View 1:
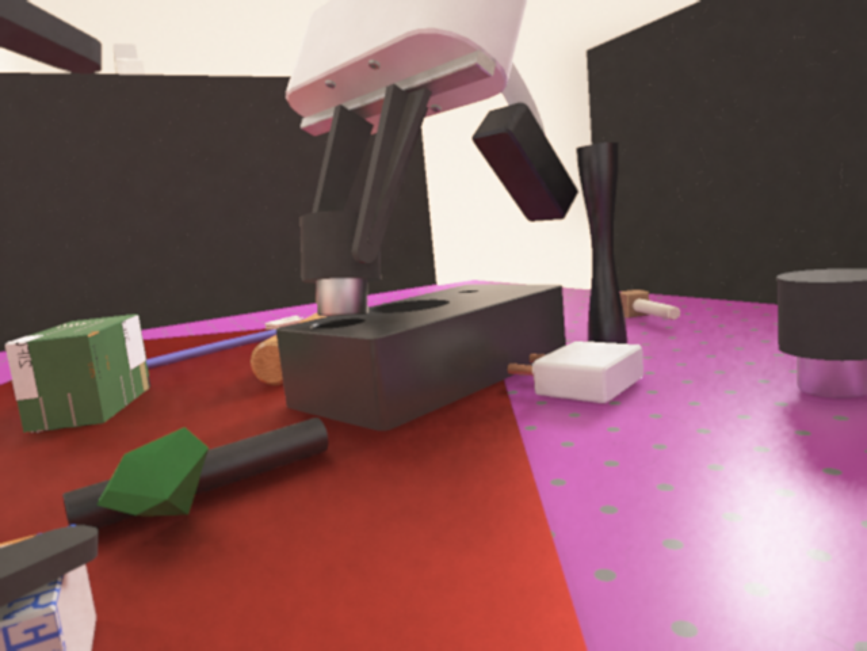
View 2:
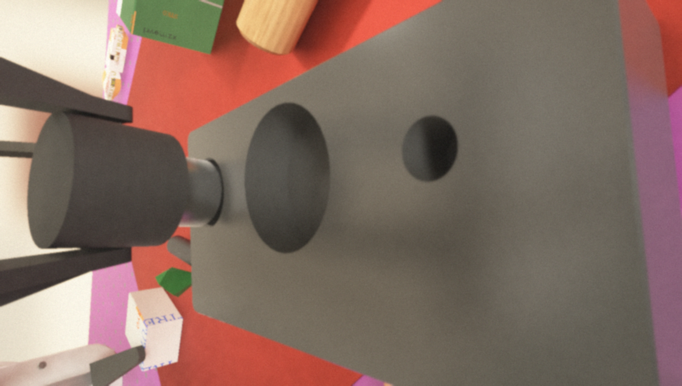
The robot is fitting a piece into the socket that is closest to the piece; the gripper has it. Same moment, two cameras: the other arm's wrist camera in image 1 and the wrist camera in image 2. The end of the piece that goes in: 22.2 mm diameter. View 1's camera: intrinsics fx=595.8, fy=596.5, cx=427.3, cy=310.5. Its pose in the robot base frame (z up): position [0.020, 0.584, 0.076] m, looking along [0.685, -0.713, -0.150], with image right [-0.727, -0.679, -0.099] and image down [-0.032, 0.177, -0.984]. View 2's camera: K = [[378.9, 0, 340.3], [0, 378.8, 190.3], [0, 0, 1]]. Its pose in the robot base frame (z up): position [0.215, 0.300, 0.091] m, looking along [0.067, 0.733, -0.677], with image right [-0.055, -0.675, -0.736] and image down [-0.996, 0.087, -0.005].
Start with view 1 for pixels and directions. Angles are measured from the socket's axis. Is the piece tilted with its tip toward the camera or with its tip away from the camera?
It's tilted 9° with its tip toward the camera.

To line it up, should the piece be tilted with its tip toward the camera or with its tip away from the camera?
Tilt it 9° with its tip away from the camera.

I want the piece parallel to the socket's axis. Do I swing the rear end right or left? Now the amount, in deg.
5 degrees left

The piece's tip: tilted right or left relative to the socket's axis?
left

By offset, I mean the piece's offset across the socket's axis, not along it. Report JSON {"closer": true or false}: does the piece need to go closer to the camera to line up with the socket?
{"closer": true}
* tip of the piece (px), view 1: [342, 315]
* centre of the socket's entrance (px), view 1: [338, 323]
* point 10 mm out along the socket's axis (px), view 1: [335, 300]
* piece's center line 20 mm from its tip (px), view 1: [341, 269]
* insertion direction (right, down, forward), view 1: [0.10, 0.98, 0.15]
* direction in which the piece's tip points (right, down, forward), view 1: [0.03, 1.00, -0.02]
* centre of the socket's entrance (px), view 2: [208, 192]
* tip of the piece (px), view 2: [202, 193]
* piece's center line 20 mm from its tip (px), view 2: [141, 187]
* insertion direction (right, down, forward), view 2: [0.74, 0.00, 0.68]
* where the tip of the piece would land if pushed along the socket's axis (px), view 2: [211, 193]
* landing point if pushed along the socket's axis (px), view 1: [343, 322]
